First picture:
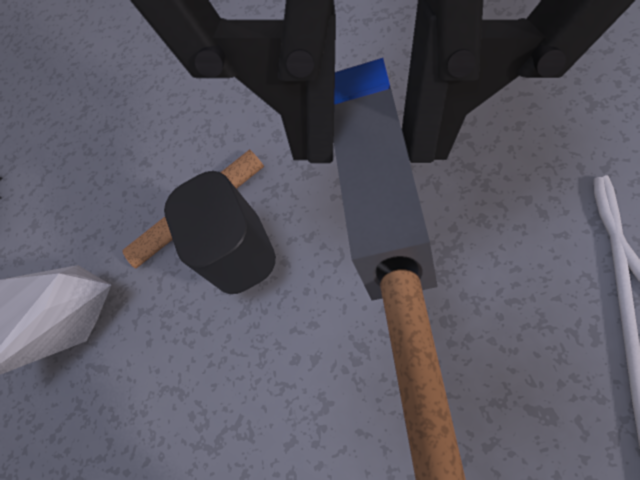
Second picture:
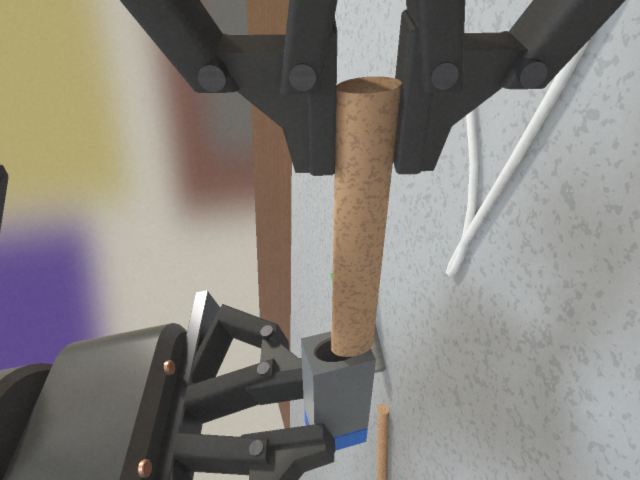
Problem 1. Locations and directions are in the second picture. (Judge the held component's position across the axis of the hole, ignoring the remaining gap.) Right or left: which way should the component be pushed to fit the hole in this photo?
It should be pushed to the left.
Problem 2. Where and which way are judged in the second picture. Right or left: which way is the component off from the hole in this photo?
It's off to the right.
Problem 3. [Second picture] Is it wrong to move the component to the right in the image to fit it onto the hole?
Yes
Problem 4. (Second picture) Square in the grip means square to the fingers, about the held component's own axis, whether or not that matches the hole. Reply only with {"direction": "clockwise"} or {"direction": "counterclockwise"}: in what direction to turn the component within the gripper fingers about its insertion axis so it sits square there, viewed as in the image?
{"direction": "clockwise"}
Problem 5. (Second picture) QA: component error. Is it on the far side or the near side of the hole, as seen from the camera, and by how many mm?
Far side, 1.4 mm
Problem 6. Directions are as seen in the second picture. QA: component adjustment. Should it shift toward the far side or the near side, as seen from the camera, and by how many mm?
Near side, 1.4 mm
